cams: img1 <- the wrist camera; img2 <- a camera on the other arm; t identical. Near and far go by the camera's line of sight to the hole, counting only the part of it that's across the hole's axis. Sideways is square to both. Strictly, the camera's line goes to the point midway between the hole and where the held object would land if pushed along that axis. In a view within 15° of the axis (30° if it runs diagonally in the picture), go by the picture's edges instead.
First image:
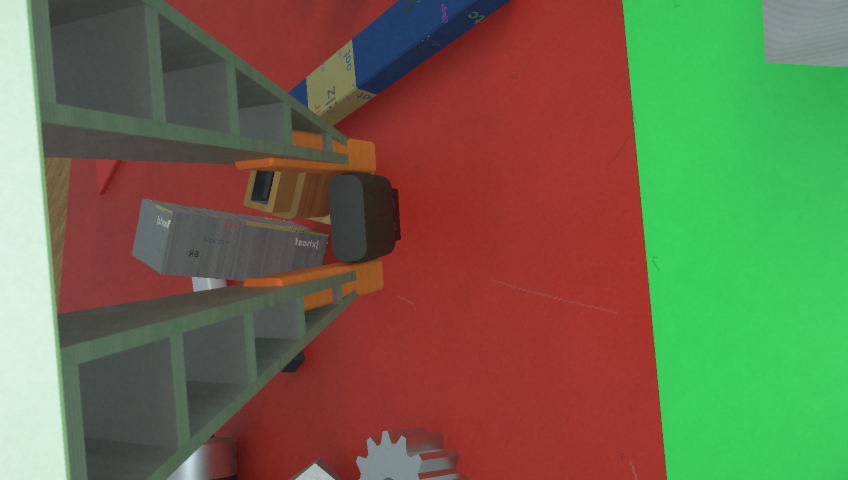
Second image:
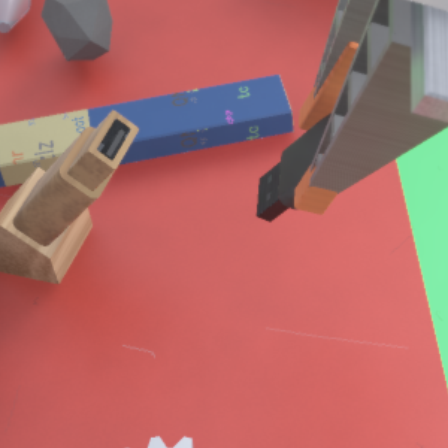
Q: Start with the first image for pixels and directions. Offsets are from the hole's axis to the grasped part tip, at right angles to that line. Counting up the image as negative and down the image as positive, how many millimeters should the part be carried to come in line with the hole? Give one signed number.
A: -7.6 mm
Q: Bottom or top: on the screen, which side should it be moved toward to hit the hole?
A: top
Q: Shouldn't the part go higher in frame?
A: Yes
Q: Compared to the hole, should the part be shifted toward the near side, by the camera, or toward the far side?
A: Toward the far side, 38.0 mm.
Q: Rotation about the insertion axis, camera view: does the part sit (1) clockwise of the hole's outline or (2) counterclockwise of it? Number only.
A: 2
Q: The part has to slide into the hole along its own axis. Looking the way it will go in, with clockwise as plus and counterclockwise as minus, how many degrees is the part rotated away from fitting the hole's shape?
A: -18°
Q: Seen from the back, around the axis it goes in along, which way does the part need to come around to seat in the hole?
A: Clockwise
